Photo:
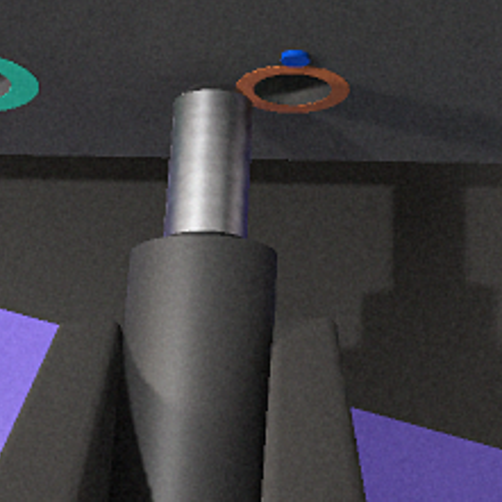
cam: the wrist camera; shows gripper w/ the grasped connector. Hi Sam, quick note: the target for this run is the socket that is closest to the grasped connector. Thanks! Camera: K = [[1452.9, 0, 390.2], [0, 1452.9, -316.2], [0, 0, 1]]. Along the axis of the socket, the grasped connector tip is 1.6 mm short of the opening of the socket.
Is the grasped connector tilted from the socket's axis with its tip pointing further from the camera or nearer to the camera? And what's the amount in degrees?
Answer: 3 degrees nearer

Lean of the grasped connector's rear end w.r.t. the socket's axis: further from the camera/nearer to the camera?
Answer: Further

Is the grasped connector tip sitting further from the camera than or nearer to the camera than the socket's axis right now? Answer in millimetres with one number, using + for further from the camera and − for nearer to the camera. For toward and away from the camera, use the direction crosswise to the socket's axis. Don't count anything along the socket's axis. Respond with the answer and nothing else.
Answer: -3

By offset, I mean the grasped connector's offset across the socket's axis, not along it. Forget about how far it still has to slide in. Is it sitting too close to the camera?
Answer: Yes

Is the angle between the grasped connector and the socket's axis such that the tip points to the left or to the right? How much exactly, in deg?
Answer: 0 degrees

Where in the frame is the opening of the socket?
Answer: (292, 89)

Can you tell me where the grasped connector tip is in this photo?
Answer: (214, 92)

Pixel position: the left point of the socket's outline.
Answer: (253, 88)

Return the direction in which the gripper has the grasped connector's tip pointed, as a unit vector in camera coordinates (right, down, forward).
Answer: [-0.01, -0.81, 0.59]

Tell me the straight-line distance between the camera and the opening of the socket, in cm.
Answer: 11.0 cm
